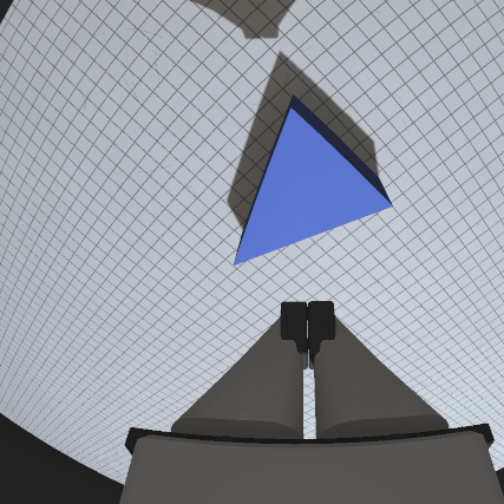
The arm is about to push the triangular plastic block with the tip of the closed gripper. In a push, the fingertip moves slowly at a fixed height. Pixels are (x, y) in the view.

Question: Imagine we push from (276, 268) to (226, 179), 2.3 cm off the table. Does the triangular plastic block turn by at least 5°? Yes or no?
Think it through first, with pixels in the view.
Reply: In the view, it goes mostly up.
The center of mass is at (303, 182).
The push's line passes left of the center of mass.
Pushing up, left of the center of mass, turns it clockwise.
Answer: Yes
